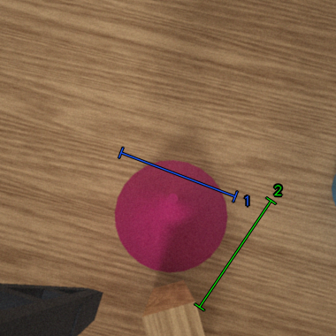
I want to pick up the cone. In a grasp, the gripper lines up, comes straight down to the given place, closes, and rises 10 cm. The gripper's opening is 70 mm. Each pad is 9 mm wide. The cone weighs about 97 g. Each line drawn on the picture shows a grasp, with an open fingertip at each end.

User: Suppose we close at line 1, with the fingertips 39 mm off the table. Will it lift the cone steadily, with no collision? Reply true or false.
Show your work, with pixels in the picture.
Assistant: Open fingertips: (121, 152) and (235, 196)
Way in: clear.
The fingers overlap it by 6 mm from their tips.
They meet a corner or a slope.
That's too steep for friction to hold.
Answer: false
